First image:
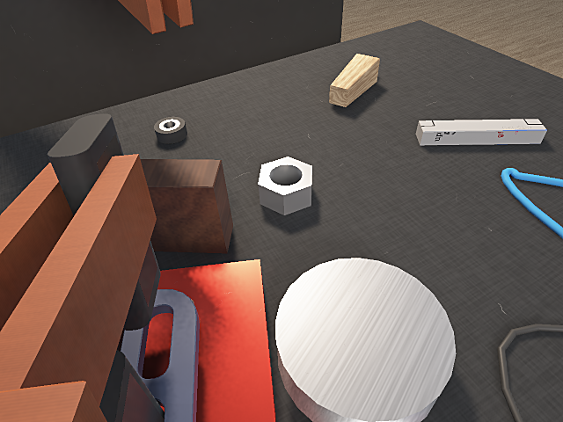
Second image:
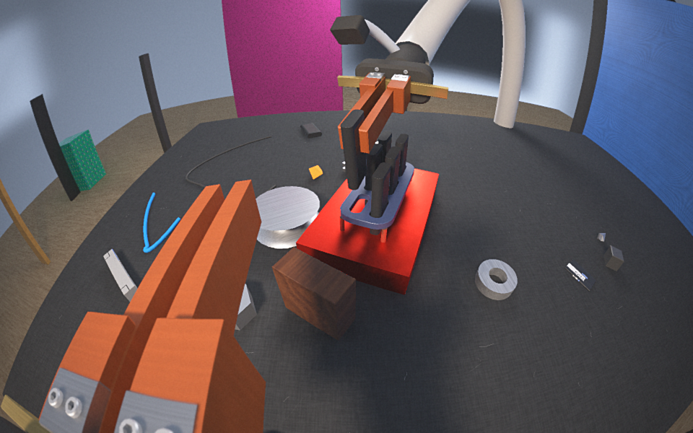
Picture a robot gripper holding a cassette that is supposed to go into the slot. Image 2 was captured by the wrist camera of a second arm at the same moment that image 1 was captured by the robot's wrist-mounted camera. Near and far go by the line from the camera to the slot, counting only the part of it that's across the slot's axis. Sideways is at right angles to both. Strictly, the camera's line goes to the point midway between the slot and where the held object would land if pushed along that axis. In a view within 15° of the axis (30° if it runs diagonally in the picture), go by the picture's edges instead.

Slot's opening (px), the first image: (156, 339)
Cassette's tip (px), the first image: (142, 297)
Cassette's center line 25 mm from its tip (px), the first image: (123, 245)
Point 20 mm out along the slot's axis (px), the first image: (142, 314)
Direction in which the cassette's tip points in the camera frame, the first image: [0.06, 0.83, 0.55]
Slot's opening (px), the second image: (360, 202)
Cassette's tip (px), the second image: (357, 179)
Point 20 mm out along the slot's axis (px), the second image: (360, 186)
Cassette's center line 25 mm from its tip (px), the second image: (356, 158)
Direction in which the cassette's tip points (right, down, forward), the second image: [0.09, 0.65, 0.75]
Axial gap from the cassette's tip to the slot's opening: 28.6 mm
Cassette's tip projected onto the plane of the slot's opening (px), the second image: (357, 203)
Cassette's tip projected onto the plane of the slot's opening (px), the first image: (161, 334)
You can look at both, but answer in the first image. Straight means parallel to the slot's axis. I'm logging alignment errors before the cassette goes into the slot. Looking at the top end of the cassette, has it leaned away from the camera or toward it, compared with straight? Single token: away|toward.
away
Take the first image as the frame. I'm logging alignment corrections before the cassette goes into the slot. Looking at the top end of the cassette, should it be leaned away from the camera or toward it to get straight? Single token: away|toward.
toward
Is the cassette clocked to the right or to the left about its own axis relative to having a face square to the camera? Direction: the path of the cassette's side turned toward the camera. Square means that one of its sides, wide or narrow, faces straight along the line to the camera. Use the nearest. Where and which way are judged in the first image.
Left
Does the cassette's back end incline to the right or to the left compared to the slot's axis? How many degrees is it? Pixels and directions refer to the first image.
5° right
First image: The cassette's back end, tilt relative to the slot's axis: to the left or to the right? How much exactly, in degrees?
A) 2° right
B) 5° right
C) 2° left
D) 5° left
B
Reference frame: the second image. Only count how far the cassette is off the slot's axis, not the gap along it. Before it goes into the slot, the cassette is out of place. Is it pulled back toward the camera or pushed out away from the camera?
Pulled back
